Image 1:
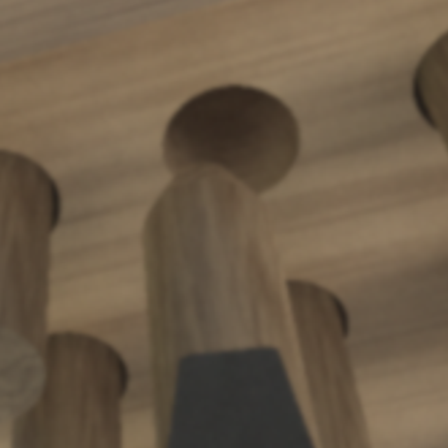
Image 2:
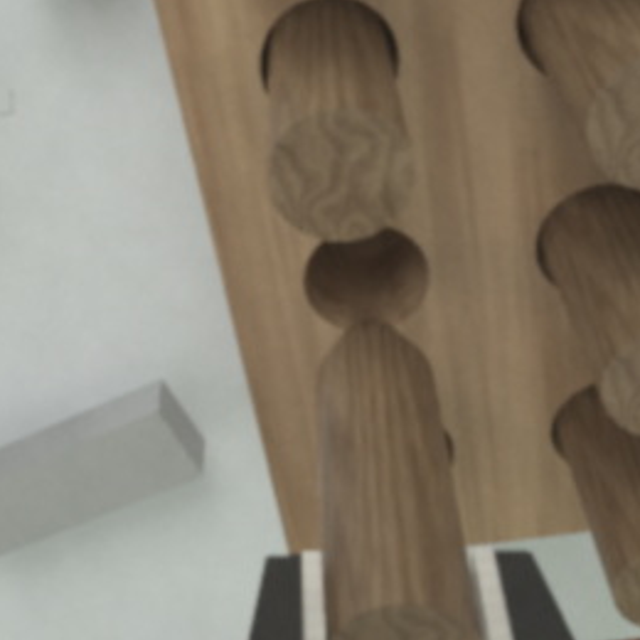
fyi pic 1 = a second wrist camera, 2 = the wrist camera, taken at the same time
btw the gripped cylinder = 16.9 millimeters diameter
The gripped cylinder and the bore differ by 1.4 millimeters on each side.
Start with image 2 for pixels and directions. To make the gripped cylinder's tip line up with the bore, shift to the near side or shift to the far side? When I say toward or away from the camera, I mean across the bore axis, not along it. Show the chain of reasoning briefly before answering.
Image 2: leading end at (370, 343), bore at (366, 279)
Image 1: leading end at (201, 189), bore at (231, 144)
Let g be the gap along the axis, d the offset away from image 2's camera, and s the offset to the right in image 2
s ≈ -0.6 mm
In image 2 it looks 9.6 mm out along the axis: 0.51 g + 0.86 d = 9.6
In image 1 it looks -5.0 mm across the axis (right is positive): -1.0 d + 0.05 s = -5.0
Solving: g = 10.4 mm, d = 5.0 mm
Answer: near side
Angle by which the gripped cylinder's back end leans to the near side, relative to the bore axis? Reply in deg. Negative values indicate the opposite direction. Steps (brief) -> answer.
If it were straight, the gripped cylinder would be seen about 34° from end-on
It's seen about 34° from end-on
Its back end leans 34 - 34 = 0°
Answer: 0
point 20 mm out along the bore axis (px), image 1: (246, 226)
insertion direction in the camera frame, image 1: [0.02, -0.53, 0.85]
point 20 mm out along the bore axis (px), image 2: (375, 351)
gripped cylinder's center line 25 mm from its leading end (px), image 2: (381, 448)
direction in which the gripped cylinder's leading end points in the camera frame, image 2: [0.05, -0.52, 0.85]
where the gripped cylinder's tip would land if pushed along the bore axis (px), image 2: (365, 307)
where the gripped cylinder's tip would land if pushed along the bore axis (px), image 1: (196, 148)
